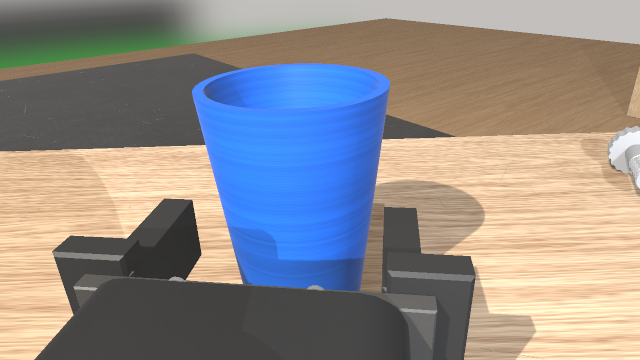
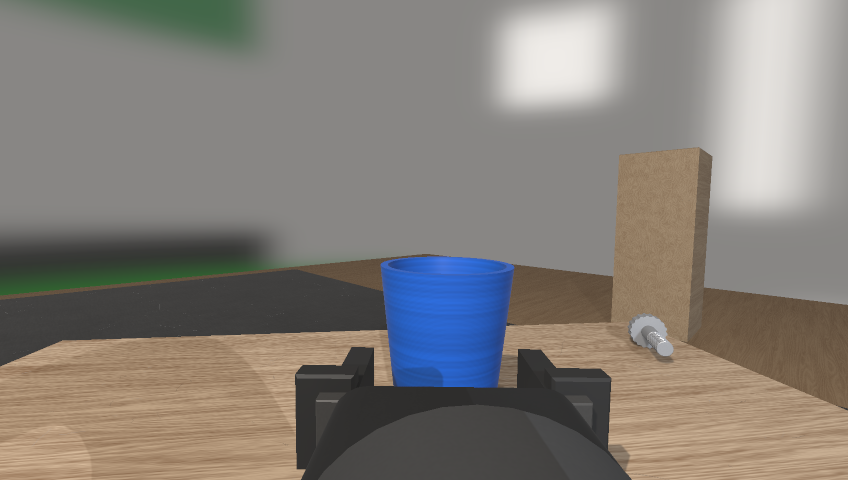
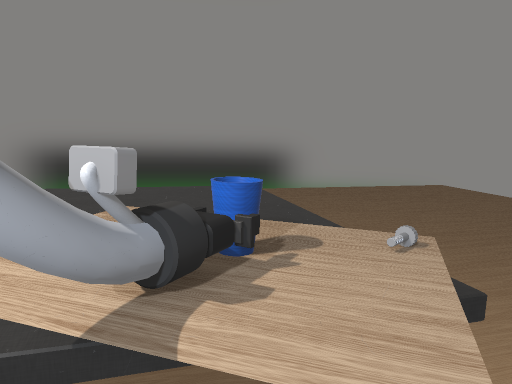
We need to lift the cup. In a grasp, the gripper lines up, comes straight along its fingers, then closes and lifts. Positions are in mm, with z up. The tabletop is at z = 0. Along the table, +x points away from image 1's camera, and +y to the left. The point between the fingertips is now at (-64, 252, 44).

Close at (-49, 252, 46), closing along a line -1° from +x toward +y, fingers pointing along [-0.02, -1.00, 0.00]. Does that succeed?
Yes
